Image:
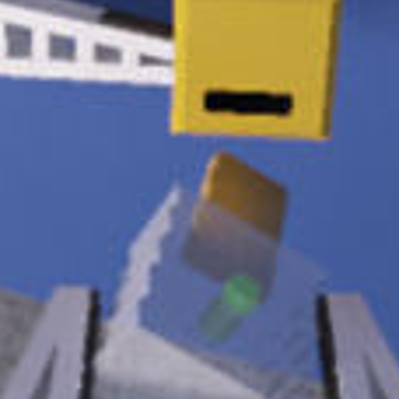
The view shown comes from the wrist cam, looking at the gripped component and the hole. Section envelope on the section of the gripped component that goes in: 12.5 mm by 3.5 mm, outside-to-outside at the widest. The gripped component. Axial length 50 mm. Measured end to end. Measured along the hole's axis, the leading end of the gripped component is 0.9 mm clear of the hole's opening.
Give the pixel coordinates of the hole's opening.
[248, 103]
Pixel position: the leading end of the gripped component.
[250, 177]
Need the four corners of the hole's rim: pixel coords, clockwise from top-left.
[203, 88], [294, 92], [292, 117], [202, 113]
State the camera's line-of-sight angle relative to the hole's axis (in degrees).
28 degrees
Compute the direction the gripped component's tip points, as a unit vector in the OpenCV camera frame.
[0.20, -0.47, 0.86]
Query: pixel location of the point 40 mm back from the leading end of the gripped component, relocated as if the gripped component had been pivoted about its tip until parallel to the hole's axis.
[249, 353]
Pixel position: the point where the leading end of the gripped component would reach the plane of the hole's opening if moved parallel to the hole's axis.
[250, 174]
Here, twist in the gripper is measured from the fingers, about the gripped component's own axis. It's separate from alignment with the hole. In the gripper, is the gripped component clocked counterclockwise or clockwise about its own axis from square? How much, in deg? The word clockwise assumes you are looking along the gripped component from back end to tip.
clockwise, 29 degrees
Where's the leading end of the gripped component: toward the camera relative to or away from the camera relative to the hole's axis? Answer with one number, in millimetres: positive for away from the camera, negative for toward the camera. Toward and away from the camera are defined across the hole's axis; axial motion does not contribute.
11.8
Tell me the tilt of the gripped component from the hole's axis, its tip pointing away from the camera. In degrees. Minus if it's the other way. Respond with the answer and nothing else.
0
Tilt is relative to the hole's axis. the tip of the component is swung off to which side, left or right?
right
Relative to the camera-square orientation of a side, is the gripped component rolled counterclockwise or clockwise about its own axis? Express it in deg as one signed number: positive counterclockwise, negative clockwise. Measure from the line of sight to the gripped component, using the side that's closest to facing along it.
-20
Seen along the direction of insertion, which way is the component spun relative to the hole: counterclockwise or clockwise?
It's spun clockwise.
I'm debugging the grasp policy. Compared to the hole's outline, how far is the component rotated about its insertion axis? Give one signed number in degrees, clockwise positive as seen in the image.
29°
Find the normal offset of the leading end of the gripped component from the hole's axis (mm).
11.8 mm
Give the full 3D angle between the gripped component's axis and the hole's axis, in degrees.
7 degrees
